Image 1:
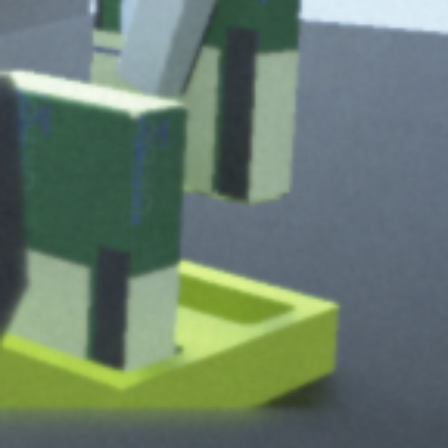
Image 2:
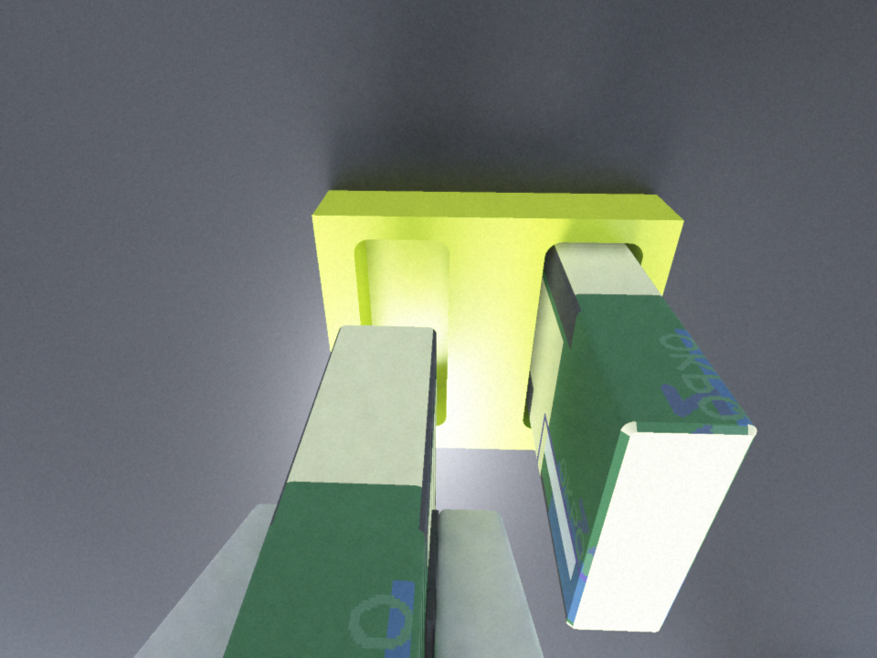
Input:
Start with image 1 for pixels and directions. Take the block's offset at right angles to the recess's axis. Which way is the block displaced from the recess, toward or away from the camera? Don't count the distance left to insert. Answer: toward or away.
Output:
away
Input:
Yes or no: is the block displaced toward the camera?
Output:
No
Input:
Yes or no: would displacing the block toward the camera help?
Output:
Yes
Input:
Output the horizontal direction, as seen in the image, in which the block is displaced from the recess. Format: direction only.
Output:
left
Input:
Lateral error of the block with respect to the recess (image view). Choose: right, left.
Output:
Left
